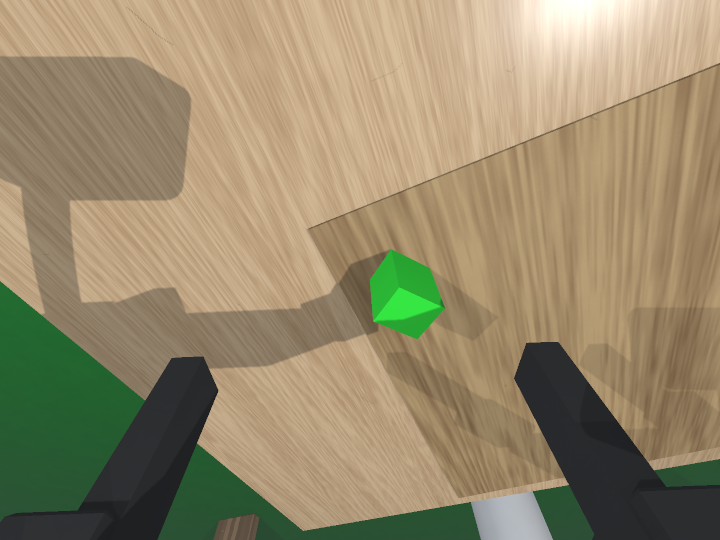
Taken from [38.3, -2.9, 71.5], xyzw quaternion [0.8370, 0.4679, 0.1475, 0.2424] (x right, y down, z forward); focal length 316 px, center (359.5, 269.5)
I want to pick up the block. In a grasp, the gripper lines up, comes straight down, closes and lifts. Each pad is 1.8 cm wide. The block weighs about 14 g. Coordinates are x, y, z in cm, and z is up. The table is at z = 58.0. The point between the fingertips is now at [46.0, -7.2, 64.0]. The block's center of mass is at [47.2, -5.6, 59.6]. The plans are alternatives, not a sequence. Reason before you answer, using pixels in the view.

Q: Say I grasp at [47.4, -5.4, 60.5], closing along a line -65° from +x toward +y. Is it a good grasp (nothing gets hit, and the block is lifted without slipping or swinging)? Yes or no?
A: Open fingertips: [349, 372] and [503, 211]
Their height above the table: 2.5 cm
Way in: clear.
The fingers overlap it by 0.6 cm from their tips.
Width at the pads: 2.0 cm
Once gripped, the pads press on it head-on.
Weight: about 14 g
Center of mass: [403, 292], 0.3 cm horizontally from the middle of where it's gripped
The pads can hold that.
Answer: Yes

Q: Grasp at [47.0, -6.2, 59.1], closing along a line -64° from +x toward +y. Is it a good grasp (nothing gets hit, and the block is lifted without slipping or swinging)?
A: Open fingertips: [335, 353] and [466, 199]
Their height above the table: 1.1 cm
Way in: clear.
The fingers overlap it by 2.1 cm from their tips.
Width at the pads: 2.1 cm
Once gripped, the pads press on it head-on.
Weight: about 14 g
Center of mass: [403, 292], 0.6 cm horizontally from the middle of where it's gripped
The pads can hold that.
Answer: Yes

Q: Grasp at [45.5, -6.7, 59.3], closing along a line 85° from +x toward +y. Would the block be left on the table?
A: Open fingertips: [268, 314] and [477, 227]
Their height above the table: 1.3 cm
Way in: clear.
The fingers overlap it by 1.9 cm from their tips.
They meet a corner or a slope.
That's too steep for friction to hold.
Answer: Yes
